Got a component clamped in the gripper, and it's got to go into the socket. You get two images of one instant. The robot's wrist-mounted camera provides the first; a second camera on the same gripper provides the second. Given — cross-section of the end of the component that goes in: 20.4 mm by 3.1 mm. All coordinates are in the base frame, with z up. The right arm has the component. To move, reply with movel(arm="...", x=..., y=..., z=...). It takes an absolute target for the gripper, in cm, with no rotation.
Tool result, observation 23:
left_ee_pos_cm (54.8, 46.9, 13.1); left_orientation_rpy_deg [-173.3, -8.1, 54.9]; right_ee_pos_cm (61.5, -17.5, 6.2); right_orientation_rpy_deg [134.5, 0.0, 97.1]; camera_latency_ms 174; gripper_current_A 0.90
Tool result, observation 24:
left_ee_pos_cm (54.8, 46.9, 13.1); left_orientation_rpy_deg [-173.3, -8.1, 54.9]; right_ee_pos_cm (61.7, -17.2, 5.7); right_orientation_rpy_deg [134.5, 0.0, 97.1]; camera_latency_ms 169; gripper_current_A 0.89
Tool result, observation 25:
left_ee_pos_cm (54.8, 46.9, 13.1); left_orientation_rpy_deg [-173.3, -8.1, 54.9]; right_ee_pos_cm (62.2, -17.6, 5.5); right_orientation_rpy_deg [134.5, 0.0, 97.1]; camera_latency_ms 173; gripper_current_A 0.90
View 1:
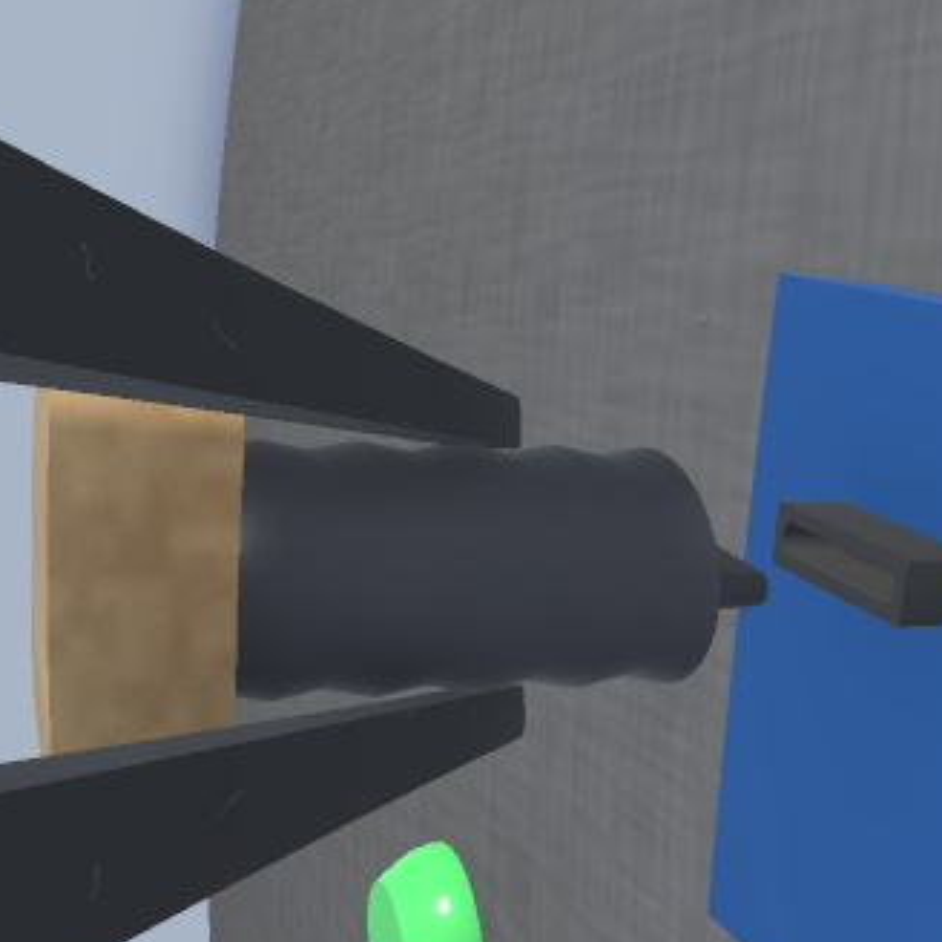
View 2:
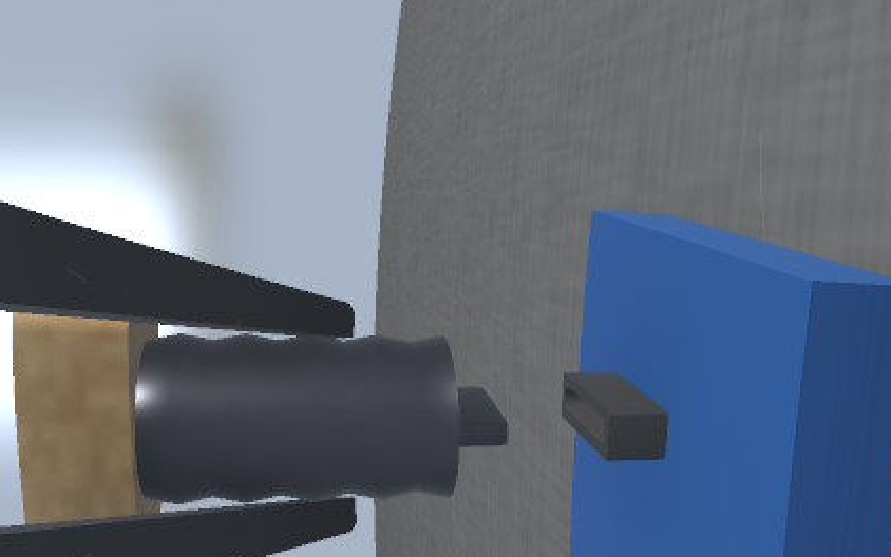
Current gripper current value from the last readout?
0.90 A
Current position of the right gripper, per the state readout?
(62.2, -17.6, 5.5)
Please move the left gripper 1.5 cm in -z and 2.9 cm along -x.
movel(arm="left", x=51.9, y=46.9, z=11.6)
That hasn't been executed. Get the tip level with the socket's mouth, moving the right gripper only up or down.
movel(arm="right", x=62.2, y=-17.6, z=4.2)
